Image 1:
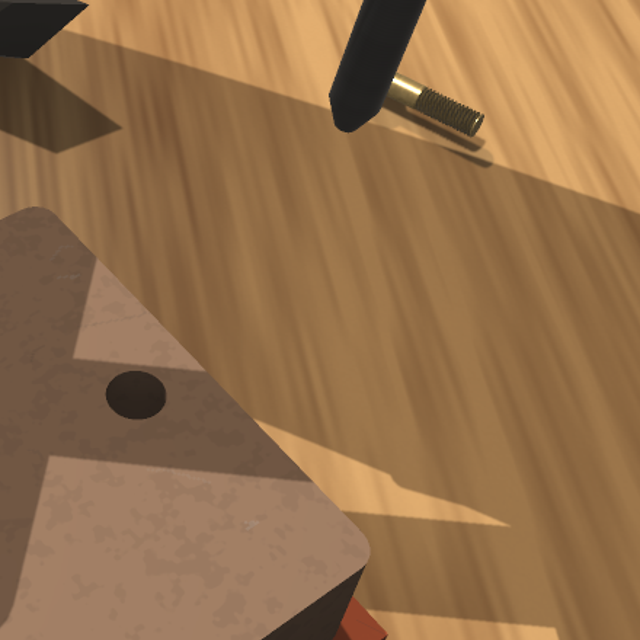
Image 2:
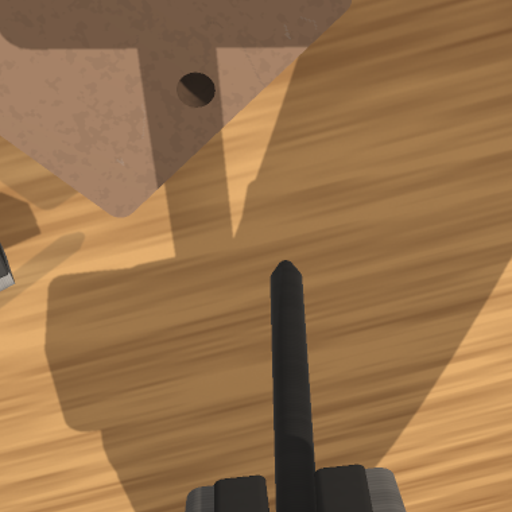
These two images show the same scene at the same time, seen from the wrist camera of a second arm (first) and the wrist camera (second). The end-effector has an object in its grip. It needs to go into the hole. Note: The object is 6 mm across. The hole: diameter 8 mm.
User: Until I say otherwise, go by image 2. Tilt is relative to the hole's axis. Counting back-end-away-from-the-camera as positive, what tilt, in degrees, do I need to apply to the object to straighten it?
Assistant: -5.7 degrees
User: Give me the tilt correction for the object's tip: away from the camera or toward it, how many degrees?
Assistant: Away from the camera, 5.7°
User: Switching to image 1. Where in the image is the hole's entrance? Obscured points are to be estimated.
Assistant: (136, 394)
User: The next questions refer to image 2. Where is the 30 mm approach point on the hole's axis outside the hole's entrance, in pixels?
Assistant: (193, 162)
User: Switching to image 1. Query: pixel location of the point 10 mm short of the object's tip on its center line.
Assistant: (373, 54)
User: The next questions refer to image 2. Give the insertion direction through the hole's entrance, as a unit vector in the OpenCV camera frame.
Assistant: [-0.08, -0.53, 0.84]
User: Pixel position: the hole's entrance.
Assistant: (195, 90)
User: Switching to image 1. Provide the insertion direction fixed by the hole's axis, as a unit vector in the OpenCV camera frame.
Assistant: [-0.03, 0.60, 0.80]
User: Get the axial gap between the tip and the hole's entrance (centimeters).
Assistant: 3.48 cm
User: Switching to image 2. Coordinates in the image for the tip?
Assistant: (285, 265)
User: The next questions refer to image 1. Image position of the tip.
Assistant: (345, 124)
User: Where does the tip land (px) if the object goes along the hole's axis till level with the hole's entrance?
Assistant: (296, 322)
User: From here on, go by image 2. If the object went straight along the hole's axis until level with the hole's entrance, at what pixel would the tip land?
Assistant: (274, 171)
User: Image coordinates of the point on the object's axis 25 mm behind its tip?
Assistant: (290, 368)
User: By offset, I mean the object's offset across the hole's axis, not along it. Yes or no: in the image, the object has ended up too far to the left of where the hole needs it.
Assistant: No
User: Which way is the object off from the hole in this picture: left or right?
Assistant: right
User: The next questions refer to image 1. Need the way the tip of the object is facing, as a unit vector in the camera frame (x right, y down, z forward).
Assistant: [-0.13, 0.55, 0.83]
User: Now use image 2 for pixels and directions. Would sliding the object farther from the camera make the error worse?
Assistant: Yes
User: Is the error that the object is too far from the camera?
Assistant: Yes
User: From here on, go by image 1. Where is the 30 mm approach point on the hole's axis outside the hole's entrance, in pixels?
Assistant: (149, 231)
